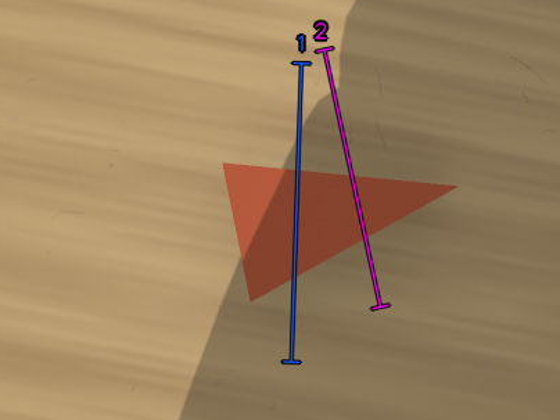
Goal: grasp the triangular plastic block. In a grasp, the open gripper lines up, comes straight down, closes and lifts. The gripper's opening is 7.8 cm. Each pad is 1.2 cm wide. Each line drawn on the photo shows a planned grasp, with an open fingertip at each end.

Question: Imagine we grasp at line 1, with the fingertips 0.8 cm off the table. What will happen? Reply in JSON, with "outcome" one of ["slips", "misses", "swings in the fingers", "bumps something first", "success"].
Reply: {"outcome": "success"}
